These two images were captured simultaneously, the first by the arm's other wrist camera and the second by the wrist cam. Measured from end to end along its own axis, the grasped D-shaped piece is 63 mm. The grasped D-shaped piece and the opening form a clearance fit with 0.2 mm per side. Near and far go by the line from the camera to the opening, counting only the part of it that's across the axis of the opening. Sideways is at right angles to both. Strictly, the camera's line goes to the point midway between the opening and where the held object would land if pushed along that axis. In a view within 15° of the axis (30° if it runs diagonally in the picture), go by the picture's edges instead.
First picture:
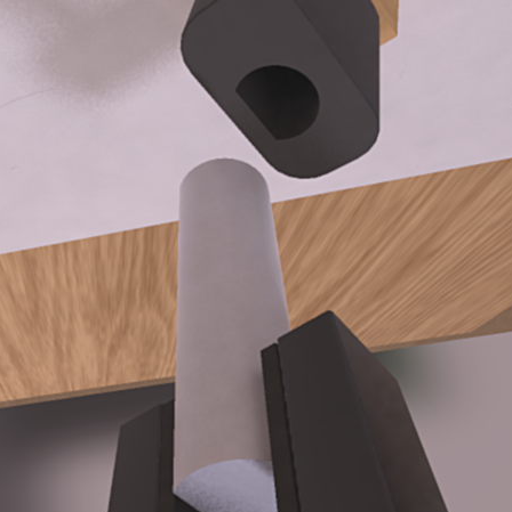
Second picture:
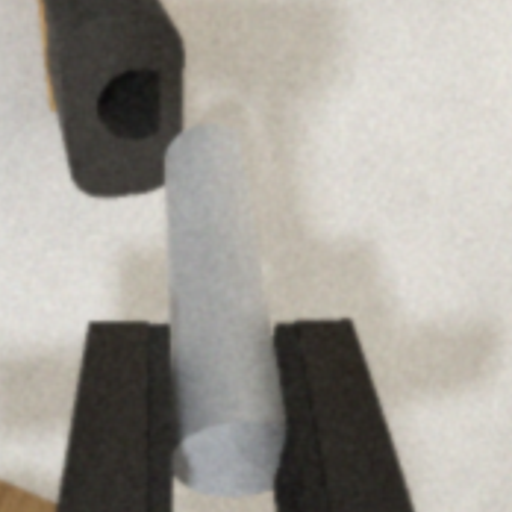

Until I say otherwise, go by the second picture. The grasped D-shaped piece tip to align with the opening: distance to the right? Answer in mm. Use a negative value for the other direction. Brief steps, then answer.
Leading end at (209, 162), opening at (137, 105)
Gap along the axis ≈ 23.2 mm
Pushed straight in, it lands at (179, 100)
Its miss has a component of 39.9 px to the right
Scale that way ≈ 4.87 px/mm
Offset = 39.9 / 4.87 = 8.2 mm
Answer: -8.2

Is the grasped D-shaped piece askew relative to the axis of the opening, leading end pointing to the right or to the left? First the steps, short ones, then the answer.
Leading end at (209, 162)
50 mm back along its center line: (231, 377)
If it were straight, that would be at (310, 373)
The difference has a component of 73.8 px to the left
At about 7.62 px/mm, that's 73.8 / 7.62 = 9.7 mm
Its rear end leans asin(9.7 / 50) = 11° that way, so its leading end points to the right
Answer: Right

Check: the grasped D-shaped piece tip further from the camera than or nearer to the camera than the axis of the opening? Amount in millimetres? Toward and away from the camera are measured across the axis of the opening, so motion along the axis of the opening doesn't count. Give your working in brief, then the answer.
The second picture: leading end at (209, 162), opening at (137, 105)
The first picture: leading end at (223, 198), opening at (276, 104)
Let g be the gap along the axis, d the offset away from the second picture's camera, and s the offset to the right in the second picture
s ≈ 8.2 mm
In the second picture it looks 14.5 mm out along the axis: 0.52 g + 0.85 d - 0.04 s = 14.5
In the first picture it looks 17.7 mm out along the axis: 0.54 g - 0.36 d + 0.76 s = 17.7
Solving: g = 23.3 mm, d = 3.2 mm
Answer: 3.2 mm further

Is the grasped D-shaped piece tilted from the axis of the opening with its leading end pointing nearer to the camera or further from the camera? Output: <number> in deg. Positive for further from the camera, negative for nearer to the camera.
+5

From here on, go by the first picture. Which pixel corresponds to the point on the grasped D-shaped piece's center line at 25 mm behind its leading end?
(229, 287)

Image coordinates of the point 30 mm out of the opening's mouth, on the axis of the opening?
(258, 202)

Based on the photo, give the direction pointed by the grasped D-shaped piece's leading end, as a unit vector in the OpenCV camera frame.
[0.00, -0.63, 0.78]

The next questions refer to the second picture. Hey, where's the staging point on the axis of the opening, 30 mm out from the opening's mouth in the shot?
(171, 190)

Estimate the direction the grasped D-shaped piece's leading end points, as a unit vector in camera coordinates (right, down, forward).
[0.00, -0.63, 0.78]

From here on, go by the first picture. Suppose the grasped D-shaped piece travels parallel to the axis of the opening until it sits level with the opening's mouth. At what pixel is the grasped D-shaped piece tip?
(240, 124)

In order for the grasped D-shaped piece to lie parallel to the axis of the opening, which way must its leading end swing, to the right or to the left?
Right

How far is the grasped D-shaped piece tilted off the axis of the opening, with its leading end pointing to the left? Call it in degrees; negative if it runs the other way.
+9
